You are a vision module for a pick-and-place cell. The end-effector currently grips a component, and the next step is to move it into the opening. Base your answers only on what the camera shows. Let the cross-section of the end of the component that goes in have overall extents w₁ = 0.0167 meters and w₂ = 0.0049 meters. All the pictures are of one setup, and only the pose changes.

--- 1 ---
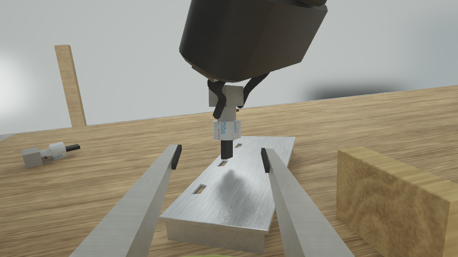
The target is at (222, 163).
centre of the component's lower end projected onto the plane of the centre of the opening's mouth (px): (228, 167)

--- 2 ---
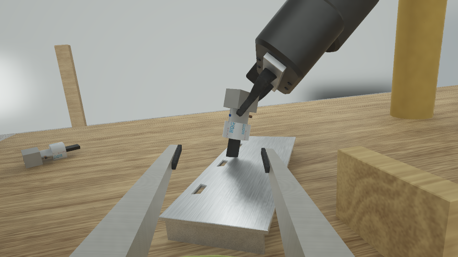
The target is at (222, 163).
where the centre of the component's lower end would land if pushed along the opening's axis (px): (232, 159)

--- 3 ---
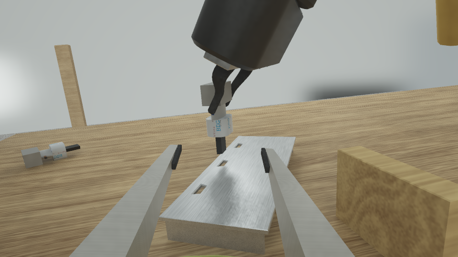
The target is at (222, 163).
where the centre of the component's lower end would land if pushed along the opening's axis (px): (222, 163)

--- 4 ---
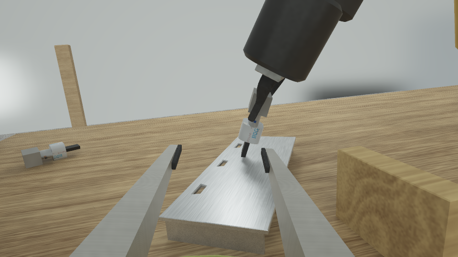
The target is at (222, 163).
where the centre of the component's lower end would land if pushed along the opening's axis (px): (243, 157)

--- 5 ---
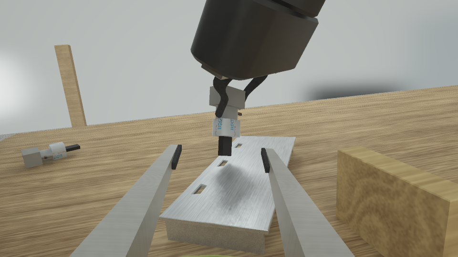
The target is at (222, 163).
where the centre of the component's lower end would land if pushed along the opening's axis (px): (225, 163)

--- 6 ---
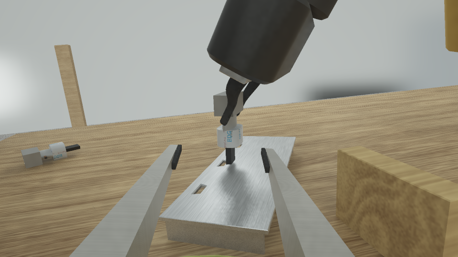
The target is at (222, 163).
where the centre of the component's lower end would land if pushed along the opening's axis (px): (231, 164)

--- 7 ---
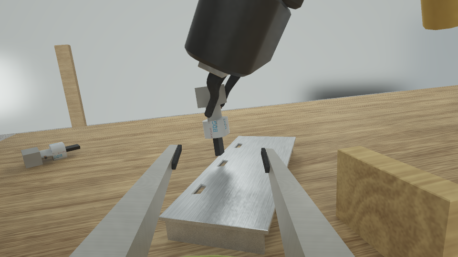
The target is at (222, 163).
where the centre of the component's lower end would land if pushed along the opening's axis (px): (221, 162)

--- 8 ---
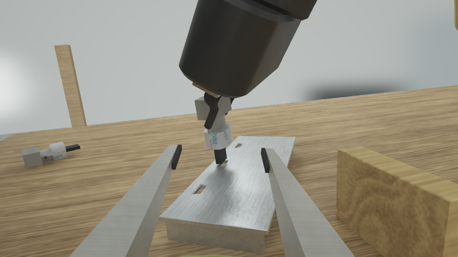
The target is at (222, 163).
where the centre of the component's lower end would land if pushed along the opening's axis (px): (222, 162)
